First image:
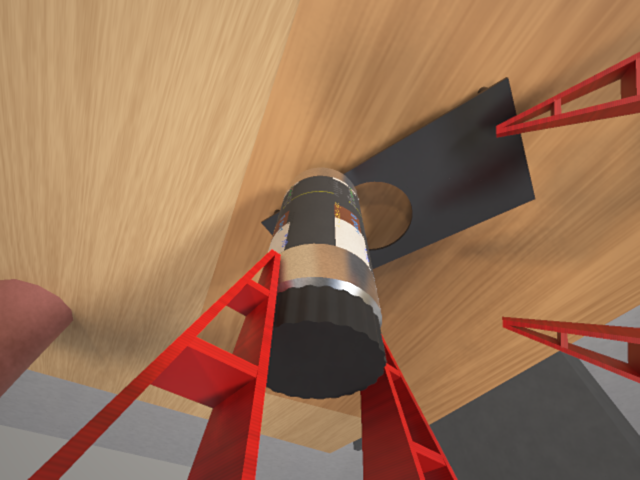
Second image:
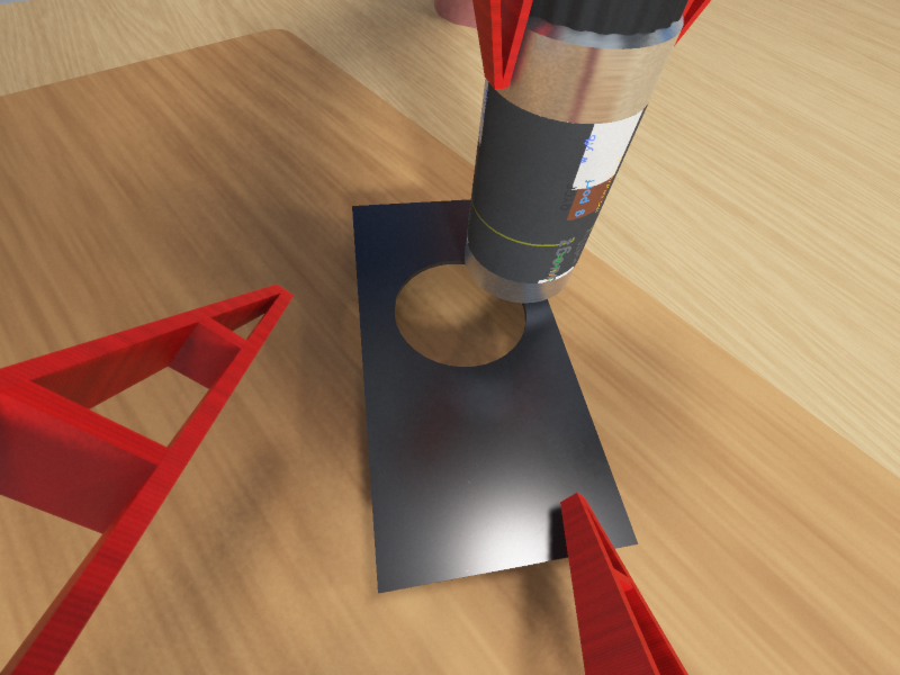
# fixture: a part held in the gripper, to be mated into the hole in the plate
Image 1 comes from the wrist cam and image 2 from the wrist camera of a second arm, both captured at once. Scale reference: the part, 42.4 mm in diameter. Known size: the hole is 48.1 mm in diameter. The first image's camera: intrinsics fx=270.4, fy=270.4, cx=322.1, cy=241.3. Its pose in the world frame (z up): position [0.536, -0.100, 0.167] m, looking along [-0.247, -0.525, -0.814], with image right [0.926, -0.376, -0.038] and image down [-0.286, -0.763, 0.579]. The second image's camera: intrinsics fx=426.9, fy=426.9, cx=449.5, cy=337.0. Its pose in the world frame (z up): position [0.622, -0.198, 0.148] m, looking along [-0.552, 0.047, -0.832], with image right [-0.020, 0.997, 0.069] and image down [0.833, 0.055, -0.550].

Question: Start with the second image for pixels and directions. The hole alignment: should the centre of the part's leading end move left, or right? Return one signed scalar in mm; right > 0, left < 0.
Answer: -16.9
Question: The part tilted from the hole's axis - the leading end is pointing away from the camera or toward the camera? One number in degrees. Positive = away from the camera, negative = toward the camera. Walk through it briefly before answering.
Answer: Leading end at x=517, y=263
50 mm back along its center line: x=548, y=148
If it were straight, that would be at x=550, y=147
The difference has a component of 2.0 px toward the camera
At about 1.9 px/mm, that's 2.0 / 1.9 = 1.1 mm
Its rear end leans asin(1.1 / 50) = 1° that way, so its leading end points away from the camera
So: 1
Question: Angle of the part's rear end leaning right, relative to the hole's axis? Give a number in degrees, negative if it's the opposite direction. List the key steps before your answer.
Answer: Leading end at x=517, y=263
50 mm back along its center line: x=548, y=148
If it were straight, that would be at x=550, y=147
The difference has a component of 1.8 px left
At about 3.38 px/mm, that's 1.8 / 3.38 = 0.5 mm
Its rear end leans asin(0.5 / 50) = 1° that way, so its leading end points right
So: -1
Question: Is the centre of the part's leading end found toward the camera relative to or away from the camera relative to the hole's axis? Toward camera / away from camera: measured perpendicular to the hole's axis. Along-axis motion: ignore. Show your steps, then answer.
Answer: The second image: leading end at x=517, y=263, hole at x=460, y=309
The first image: leading end at x=321, y=201, hole at x=371, y=219
Let g be the gap along the axis, d the offset away from the second image's camera, and s the offset to the right in the second image
s ≈ 16.9 mm
In the second image it looks 21.3 mm out along the axis: 0.61 g + 0.79 d - 0.07 s = 21.3
In the first image it looks -26.2 mm across the axis (right is positive): -0.99 d + 0.1 s = -26.2
Solving: g = 0.4 mm, d = 28.2 mm
So: away
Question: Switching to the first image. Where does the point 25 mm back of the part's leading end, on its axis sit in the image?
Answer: x=320, y=224
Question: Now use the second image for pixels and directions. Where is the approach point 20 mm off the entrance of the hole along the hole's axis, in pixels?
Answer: x=466, y=271
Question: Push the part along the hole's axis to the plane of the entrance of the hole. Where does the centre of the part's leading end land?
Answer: x=516, y=264
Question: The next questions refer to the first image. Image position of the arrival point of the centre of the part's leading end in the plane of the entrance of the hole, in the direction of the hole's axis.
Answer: x=321, y=201
